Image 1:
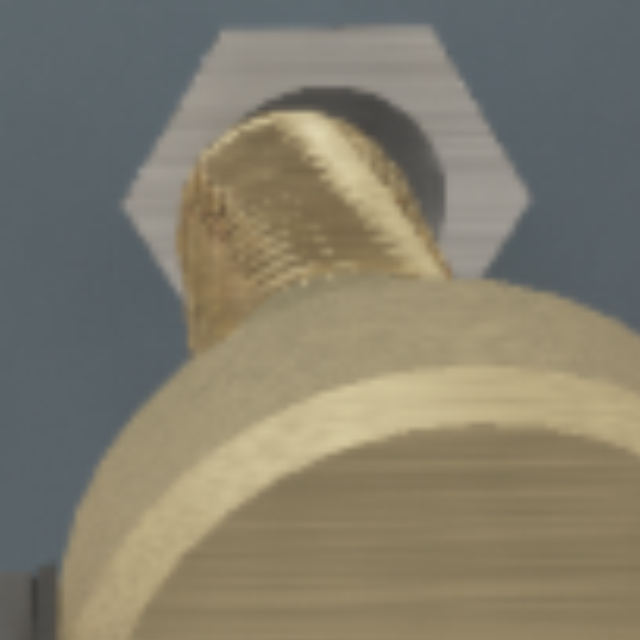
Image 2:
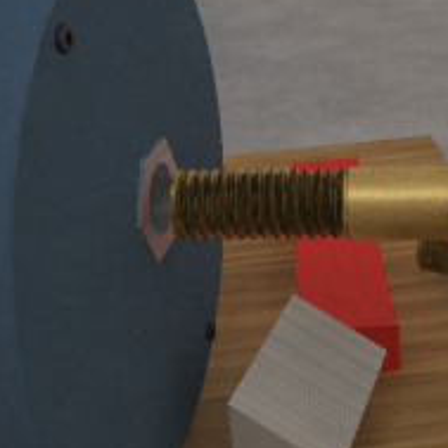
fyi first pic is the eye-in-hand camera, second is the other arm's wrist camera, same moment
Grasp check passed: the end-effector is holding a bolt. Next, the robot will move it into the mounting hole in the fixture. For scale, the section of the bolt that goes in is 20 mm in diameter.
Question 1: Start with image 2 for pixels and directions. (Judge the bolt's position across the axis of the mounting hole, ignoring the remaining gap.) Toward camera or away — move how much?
2.9 mm away from the camera.
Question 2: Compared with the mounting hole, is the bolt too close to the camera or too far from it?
Too close
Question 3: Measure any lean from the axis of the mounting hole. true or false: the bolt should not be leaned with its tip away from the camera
false
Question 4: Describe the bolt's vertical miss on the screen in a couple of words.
Too far down
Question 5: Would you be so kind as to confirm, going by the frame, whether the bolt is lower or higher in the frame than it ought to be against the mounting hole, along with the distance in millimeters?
Lower, 1.4 mm
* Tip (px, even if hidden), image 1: (291, 220)
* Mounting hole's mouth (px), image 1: (325, 202)
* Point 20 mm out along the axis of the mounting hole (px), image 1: (340, 267)
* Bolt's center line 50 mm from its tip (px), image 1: (358, 428)
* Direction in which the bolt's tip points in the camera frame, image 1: [0.00, -0.29, 0.96]
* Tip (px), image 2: (178, 204)
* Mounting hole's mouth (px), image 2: (161, 199)
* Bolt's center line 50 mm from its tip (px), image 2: (360, 203)
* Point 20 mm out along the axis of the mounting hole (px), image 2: (231, 199)
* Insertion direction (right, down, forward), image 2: [-0.99, 0.01, 0.17]
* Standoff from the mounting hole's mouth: 5.7 mm
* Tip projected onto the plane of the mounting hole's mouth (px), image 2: (158, 204)
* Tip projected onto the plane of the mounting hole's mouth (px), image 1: (288, 203)
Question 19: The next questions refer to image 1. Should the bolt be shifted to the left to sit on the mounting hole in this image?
No
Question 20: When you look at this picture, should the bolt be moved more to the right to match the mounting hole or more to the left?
right
